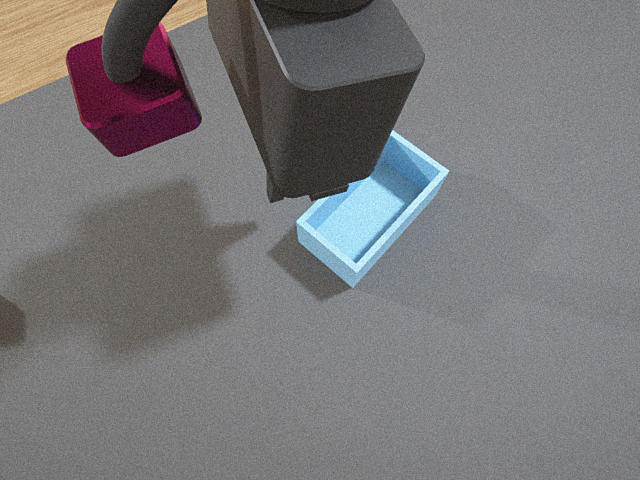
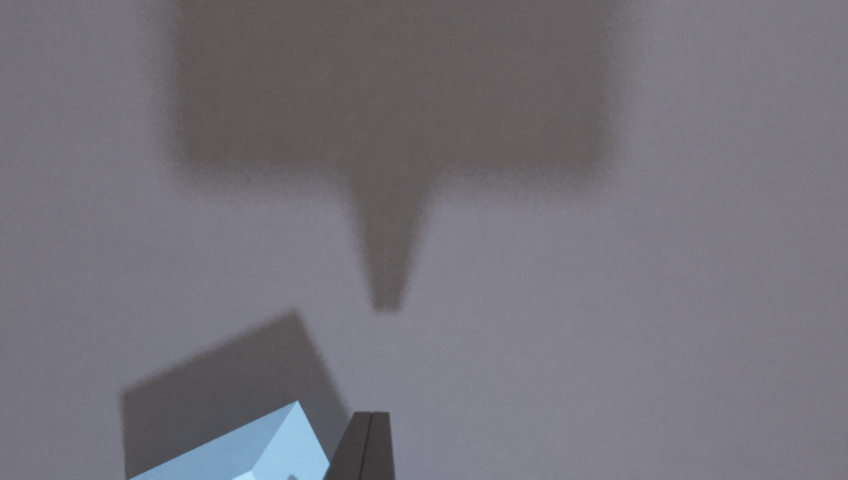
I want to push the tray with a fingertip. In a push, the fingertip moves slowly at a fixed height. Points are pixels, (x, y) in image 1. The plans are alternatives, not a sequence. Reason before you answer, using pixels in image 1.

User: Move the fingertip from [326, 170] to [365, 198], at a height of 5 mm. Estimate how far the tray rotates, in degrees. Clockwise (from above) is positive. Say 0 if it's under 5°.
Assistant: Center of mass: [370, 209]
Looking along the push, its line passes 9 mm left of the center of mass.
Pushing on the left turns it clockwise.
Answer: 22

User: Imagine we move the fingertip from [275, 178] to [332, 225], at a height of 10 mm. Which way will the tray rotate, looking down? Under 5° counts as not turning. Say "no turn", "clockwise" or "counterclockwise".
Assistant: Center of mass: [370, 209]
Looking along the push, its line passes 26 mm right of the center of mass.
Pushing on the right turns it counterclockwise.
Answer: counterclockwise

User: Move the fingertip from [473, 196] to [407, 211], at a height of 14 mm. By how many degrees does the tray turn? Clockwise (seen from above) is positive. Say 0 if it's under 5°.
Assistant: Center of mass: [370, 209]
Looking along the push, its line passes 8 mm left of the center of mass.
The fingertip meets that side 56° from head-on, so it slides along it, and the force ends up right of the center of mass.
That turns it counterclockwise.
Answer: -10

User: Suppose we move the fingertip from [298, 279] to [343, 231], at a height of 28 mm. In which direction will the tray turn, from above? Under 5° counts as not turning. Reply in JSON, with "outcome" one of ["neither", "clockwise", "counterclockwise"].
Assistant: Center of mass: [370, 209]
The line of the push goes through the center of mass.
That leaves almost no lever to turn it.
Answer: {"outcome": "neither"}

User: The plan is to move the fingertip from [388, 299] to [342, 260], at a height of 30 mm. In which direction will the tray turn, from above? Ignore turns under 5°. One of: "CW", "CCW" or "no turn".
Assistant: Center of mass: [370, 209]
Looking along the push, its line passes 46 mm left of the center of mass.
Pushing on the left turns it clockwise.
Answer: CW

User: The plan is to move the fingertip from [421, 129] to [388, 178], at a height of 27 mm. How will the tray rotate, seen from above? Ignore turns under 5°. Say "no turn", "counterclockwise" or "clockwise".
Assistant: Center of mass: [370, 209]
The line of the push goes through the center of mass.
That leaves almost no lever to turn it.
Answer: no turn

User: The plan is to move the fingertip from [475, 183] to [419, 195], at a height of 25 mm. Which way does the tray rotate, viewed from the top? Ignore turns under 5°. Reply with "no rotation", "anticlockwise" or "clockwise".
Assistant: Center of mass: [370, 209]
Looking along the push, its line passes 2 mm left of the center of mass.
The fingertip meets that side 55° from head-on, so it slides along it, and the force ends up right of the center of mass.
That turns it counterclockwise.
Answer: anticlockwise

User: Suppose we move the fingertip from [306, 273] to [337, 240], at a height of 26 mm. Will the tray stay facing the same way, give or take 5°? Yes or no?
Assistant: Center of mass: [370, 209]
The line of the push goes through the center of mass.
That leaves almost no lever to turn it.
Answer: Yes
